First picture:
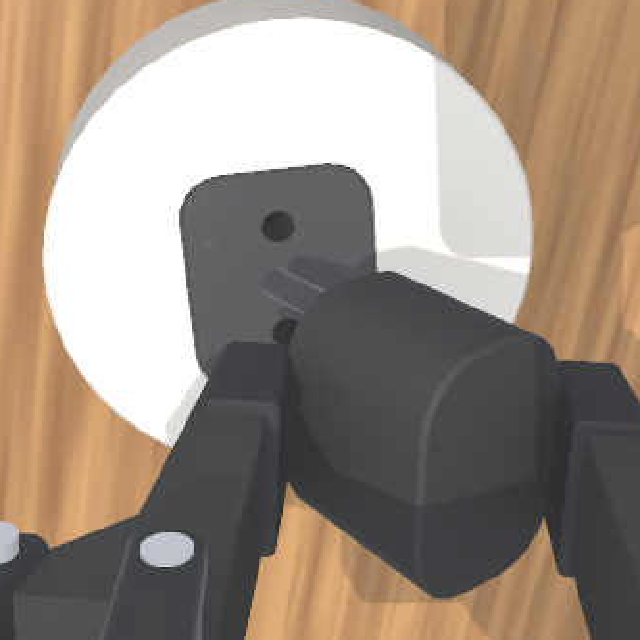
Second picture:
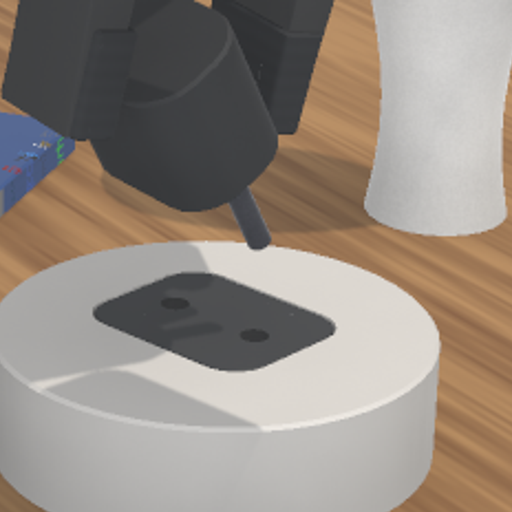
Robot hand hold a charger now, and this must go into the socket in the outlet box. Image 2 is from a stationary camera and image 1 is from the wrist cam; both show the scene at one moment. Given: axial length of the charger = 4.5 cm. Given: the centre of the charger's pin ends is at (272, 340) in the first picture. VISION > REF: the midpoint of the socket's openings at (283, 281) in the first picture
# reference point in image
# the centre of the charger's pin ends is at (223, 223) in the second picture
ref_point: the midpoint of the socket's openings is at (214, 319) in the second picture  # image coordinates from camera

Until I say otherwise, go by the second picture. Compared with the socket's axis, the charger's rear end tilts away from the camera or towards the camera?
towards

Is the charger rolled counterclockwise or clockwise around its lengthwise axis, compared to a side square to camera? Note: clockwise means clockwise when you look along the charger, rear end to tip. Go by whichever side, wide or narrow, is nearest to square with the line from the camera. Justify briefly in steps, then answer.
Across its tip, its midline runs from (215, 231) to (231, 215)
Square to the camera, that would run from (212, 228) to (234, 218)
So it's rolled about 27° counterclockwise
So: counterclockwise

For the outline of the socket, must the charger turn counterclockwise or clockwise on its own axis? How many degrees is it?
counterclockwise, 6°

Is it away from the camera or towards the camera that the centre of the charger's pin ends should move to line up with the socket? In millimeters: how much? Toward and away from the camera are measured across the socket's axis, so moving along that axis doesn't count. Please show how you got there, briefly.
The second picture: tip at (223, 223), socket at (214, 319)
The first picture: tip at (272, 340), socket at (283, 281)
Let g be the gap along the axis, d the offset away from the second picture's camera, and s the offset to the right in the second picture
s ≈ 1.2 mm
In the second picture it looks 16.9 mm out along the axis: 0.91 g + 0.41 d = 16.9
In the first picture it looks -3.6 mm across the axis (right is positive): -0.83 d - 0.56 s = -3.6
Solving: g = 17.0 mm, d = 3.5 mm
So: towards, 3.5 mm

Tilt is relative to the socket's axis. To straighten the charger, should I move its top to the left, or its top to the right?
Top to the right
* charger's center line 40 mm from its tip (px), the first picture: (463, 453)
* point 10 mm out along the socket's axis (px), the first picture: (290, 308)
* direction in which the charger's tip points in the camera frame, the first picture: [-0.62, -0.27, 0.73]
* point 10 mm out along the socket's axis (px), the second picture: (215, 267)
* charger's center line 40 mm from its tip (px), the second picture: (147, 60)
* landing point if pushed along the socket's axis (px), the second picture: (221, 311)
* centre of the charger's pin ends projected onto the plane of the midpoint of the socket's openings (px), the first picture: (262, 291)

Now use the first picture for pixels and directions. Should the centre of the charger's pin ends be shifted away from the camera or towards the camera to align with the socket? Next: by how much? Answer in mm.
towards, 1.0 mm

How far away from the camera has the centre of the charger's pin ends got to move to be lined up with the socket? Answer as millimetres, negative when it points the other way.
-1.0
